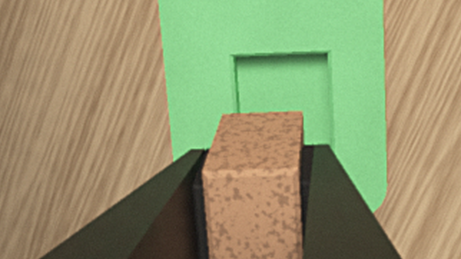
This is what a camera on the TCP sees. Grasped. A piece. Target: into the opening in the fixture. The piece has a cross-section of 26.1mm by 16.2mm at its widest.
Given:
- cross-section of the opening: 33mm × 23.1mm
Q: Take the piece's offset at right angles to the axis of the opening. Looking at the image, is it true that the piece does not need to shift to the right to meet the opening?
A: No
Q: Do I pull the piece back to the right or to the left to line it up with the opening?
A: right
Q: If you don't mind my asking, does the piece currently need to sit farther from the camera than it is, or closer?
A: farther
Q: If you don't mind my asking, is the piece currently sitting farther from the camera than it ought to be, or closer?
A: closer
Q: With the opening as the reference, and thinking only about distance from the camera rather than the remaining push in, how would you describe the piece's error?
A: Closer to the camera than the target
